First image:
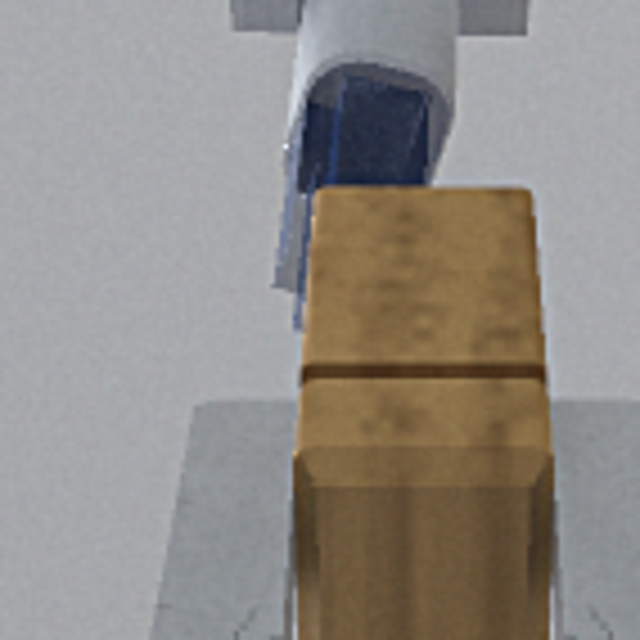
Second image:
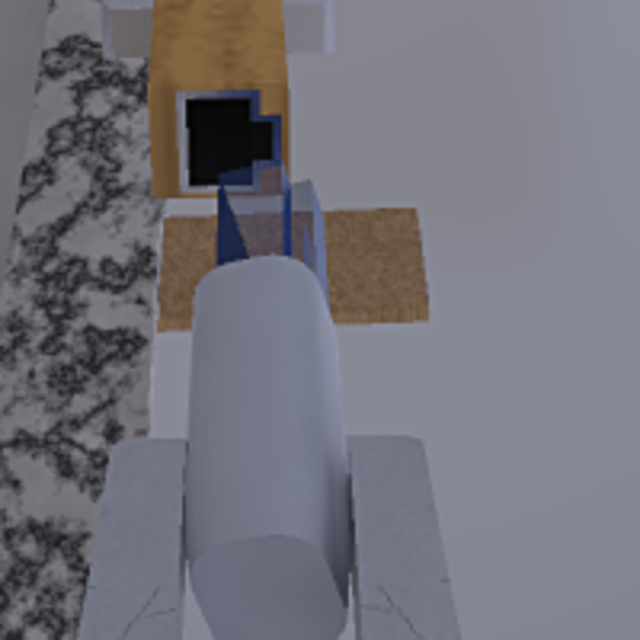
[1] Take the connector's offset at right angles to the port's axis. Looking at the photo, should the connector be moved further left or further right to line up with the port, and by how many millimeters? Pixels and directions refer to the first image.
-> Further right, 5 mm
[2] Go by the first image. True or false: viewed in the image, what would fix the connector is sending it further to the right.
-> True
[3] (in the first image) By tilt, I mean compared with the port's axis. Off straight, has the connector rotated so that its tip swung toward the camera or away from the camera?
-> Away from the camera
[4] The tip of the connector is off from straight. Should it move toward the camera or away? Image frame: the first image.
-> toward
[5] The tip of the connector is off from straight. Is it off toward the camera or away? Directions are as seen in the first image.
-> away
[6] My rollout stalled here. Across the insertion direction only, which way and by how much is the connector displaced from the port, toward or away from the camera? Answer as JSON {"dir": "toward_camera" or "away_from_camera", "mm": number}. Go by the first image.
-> {"dir": "away_from_camera", "mm": 5}
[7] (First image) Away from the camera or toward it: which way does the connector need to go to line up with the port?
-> toward
